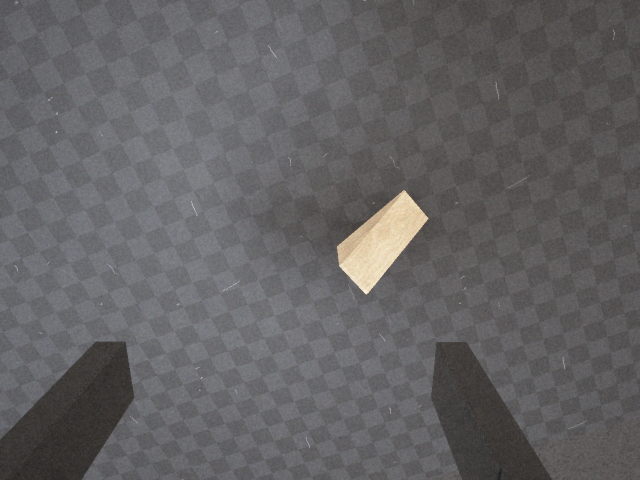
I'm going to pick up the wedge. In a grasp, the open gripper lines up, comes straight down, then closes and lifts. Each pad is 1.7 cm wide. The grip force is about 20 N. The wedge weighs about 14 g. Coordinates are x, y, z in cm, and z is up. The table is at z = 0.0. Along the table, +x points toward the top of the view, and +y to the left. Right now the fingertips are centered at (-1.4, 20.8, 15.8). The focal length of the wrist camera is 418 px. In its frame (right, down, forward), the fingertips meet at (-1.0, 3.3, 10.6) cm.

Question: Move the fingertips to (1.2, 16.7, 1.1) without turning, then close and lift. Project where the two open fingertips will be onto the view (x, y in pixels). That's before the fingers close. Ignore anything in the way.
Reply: (308, 178) and (443, 178)

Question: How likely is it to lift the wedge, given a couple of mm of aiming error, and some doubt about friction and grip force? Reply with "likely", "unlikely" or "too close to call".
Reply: unlikely

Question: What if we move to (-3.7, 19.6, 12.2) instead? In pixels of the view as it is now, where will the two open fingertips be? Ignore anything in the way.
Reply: (218, 367) and (436, 367)

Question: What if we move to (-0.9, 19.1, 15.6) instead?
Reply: (197, 351) and (499, 351)

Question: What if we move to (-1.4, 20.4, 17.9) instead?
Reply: (109, 431) and (483, 431)

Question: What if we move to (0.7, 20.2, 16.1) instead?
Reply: (140, 301) and (473, 302)
